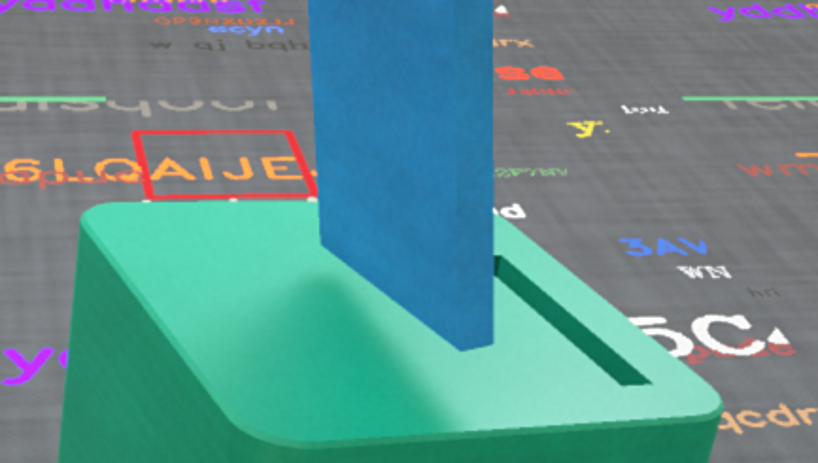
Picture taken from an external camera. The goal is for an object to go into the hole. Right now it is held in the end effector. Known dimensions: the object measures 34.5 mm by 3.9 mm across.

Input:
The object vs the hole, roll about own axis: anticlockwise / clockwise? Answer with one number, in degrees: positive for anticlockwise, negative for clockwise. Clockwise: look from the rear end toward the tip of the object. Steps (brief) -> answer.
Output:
Across its tip, its midline runs from (384, 295) to (417, 289)
Matched to the hole, that would run from (384, 295) to (417, 289)
So it's rolled about 0°
Answer: 0
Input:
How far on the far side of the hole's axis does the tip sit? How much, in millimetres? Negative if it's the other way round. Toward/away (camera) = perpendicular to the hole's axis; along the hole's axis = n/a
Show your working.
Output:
Tip at (401, 292), hole at (557, 316)
Gap along the axis ≈ 4.2 mm
Pushed straight in, it lands at (394, 328)
Its miss has a component of 44.8 px nearer to the camera
Scale that way ≈ 3.48 px/mm
Offset = 44.8 / 3.48 = 12.9 mm
Answer: -12.9
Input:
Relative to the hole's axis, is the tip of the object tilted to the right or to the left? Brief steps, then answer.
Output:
Tip at (401, 292)
20 mm back along its center line: (395, 108)
If it were straight, that would be at (434, 112)
The difference has a component of 38.7 px to the left
At about 9.84 px/mm, that's 38.7 / 9.84 = 3.9 mm
Its rear end leans asin(3.9 / 20) = 11° that way, so its tip points to the right
Answer: Right
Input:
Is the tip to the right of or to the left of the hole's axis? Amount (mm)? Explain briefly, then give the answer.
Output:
Tip at (401, 292), hole at (557, 316)
Gap along the axis ≈ 4.2 mm
Pushed straight in, it lands at (394, 328)
Its miss has a component of 156.6 px to the left
Scale that way ≈ 9.03 px/mm
Offset = 156.6 / 9.03 = 17.3 mm
Answer: Left, 17.3 mm
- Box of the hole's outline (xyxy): [471, 254, 654, 386]
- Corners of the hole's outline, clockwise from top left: (471, 255), (501, 254), (654, 384), (621, 386)
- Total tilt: 11 degrees
